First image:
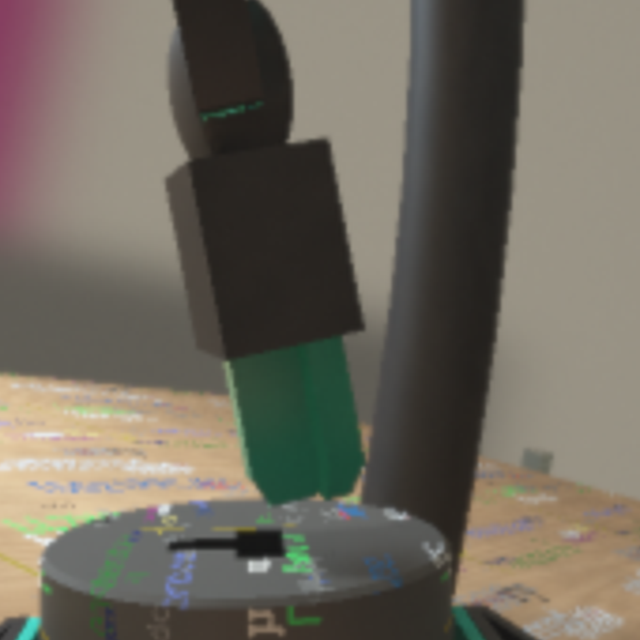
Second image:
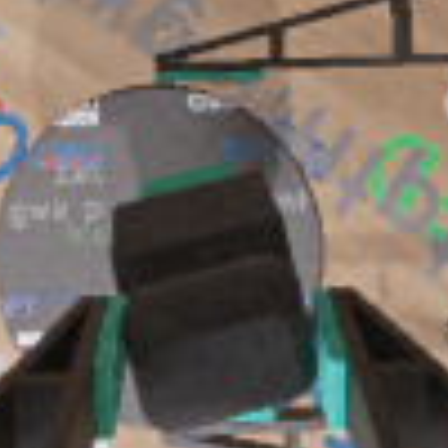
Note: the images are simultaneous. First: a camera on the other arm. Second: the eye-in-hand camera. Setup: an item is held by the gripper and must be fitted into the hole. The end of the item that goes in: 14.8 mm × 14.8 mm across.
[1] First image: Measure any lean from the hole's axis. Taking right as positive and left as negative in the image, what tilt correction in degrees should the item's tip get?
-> -10°
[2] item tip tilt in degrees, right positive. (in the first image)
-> 10
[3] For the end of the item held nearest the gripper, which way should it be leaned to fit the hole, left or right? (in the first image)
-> right
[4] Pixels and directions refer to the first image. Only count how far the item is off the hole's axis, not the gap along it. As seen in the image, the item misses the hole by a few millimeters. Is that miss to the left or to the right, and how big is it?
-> To the right, 11.3 mm
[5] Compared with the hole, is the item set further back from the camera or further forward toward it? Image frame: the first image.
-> Further forward
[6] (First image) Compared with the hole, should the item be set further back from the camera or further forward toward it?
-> Further back
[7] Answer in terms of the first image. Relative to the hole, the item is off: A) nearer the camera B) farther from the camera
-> A
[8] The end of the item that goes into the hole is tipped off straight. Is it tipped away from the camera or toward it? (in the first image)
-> away
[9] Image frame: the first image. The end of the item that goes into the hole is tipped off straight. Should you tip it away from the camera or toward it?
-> toward
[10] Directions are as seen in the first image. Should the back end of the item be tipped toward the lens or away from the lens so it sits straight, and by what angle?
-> Away from the lens, 4°
